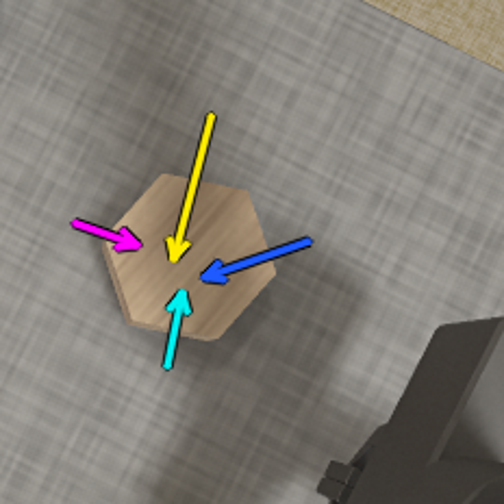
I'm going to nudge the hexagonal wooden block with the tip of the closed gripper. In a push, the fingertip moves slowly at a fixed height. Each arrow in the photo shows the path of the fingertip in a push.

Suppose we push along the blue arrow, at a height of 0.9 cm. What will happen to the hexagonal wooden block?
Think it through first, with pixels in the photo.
The push goes from [308, 241] to [204, 277].
In the photo, it goes mostly left.
The center of mass is at [185, 259].
The push's line passes below the center of mass.
Pushing left, below the center of mass, turns it clockwise.
Answer: It slides, and turns clockwise by about 35° (seen from above).
